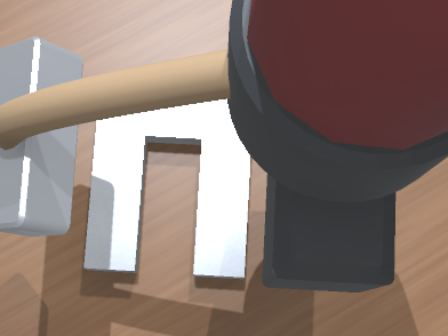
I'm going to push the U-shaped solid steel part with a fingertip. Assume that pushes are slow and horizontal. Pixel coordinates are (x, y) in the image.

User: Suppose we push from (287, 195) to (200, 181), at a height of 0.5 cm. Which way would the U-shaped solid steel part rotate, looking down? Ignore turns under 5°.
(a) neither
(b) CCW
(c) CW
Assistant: a
